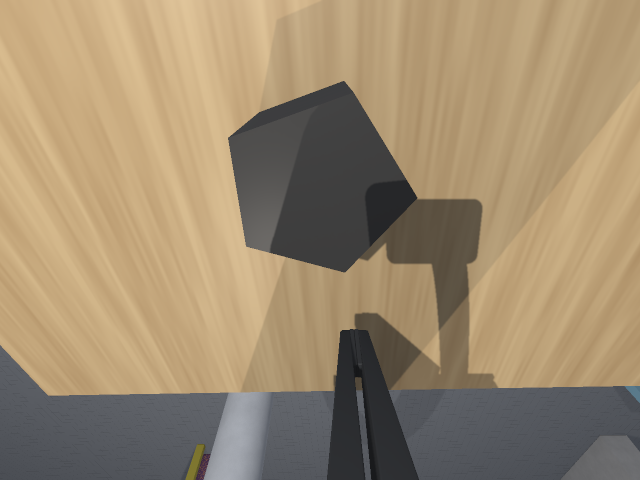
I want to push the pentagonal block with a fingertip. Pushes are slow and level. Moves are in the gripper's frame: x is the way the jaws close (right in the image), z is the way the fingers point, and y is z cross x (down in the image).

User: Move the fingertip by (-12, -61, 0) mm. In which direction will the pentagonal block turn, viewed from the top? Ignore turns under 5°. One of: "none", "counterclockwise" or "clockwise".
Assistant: none

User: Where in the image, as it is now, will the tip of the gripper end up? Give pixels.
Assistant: (322, 217)
